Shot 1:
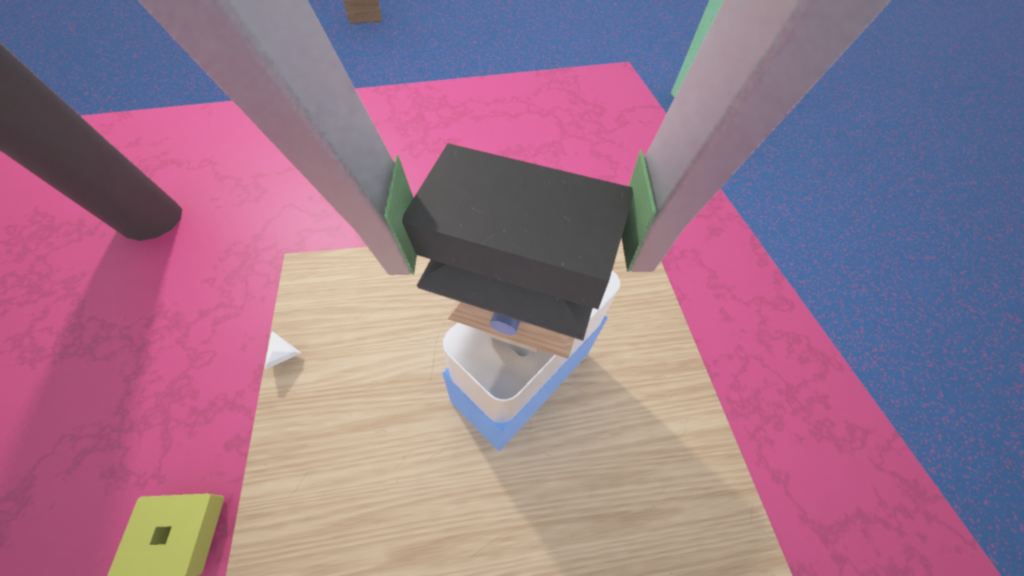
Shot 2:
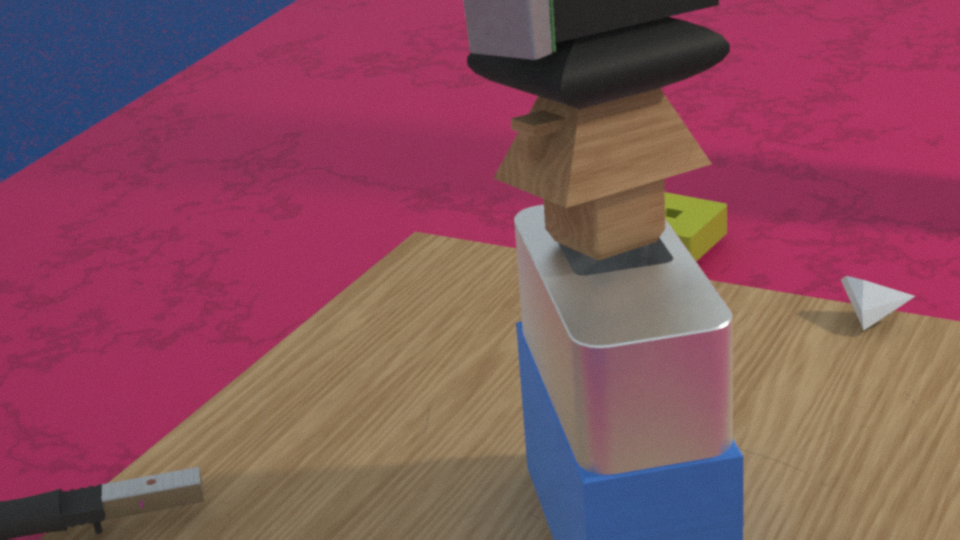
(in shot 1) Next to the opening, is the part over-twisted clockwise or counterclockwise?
counterclockwise

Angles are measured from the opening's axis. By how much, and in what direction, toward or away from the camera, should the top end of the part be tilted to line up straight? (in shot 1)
3.3° away from the camera

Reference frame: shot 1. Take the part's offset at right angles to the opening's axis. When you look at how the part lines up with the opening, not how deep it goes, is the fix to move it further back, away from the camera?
Yes

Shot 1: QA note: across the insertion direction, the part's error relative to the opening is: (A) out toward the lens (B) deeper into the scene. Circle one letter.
A

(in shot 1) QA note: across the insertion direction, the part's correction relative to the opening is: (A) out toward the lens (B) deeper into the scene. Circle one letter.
B

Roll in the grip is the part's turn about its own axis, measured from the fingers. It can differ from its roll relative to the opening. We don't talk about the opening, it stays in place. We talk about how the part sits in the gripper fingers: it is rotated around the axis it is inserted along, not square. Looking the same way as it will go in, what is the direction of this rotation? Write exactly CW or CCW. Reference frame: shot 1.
CW

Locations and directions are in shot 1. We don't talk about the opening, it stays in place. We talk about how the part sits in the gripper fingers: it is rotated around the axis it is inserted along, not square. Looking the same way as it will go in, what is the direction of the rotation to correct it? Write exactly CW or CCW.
CCW

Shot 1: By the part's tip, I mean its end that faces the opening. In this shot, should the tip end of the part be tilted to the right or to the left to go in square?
It should be tilted to the left.

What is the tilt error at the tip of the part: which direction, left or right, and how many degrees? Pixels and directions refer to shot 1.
Right, 3.8°

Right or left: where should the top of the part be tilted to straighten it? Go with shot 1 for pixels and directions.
right
